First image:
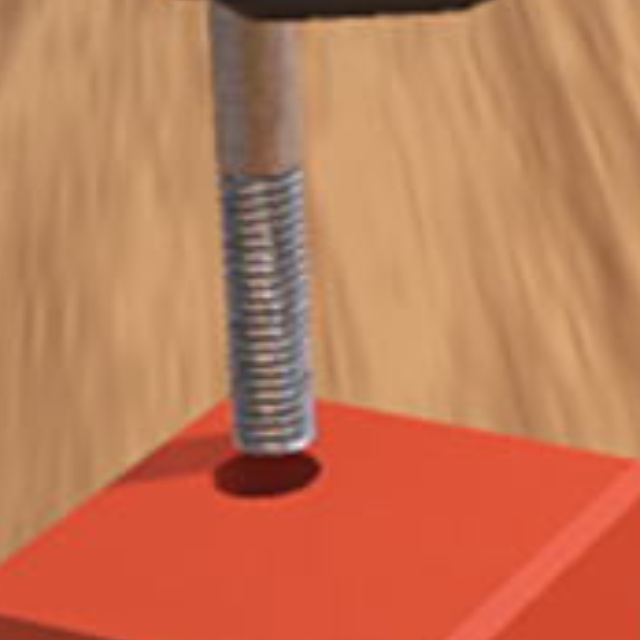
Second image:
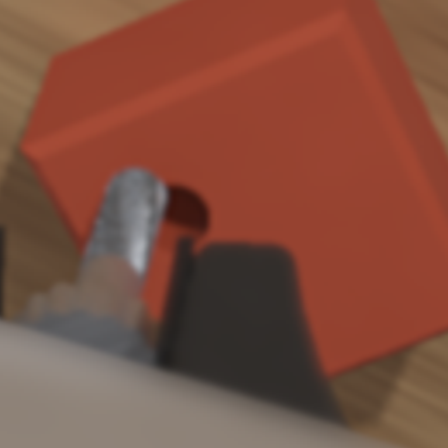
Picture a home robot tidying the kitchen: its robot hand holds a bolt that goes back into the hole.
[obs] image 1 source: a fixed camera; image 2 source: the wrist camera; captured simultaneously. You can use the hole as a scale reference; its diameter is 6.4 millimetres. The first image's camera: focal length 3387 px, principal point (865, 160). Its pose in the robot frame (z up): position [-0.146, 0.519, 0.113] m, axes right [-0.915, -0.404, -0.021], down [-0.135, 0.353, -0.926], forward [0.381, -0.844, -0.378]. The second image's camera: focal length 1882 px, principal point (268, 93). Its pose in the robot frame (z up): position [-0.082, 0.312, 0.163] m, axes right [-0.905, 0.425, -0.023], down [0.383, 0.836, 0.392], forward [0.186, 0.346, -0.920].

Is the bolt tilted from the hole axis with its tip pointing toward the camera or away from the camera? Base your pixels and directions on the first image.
toward
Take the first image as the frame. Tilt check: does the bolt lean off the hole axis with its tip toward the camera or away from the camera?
toward
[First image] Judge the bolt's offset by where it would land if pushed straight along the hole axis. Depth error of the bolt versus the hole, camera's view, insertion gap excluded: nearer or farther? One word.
farther
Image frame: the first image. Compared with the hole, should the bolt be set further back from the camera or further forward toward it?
Further forward
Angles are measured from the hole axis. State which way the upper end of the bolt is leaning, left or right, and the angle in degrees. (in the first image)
Right, 2 degrees
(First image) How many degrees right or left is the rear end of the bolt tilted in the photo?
2° right.
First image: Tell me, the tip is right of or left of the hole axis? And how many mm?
1 mm right
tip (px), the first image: (273, 439)
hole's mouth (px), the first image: (265, 473)
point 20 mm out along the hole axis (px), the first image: (234, 155)
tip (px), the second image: (136, 193)
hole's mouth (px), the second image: (172, 218)
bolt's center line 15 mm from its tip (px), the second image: (114, 270)
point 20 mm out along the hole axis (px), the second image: (153, 340)
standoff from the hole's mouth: 0 mm
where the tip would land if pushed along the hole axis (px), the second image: (136, 192)
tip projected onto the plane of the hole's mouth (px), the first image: (273, 443)
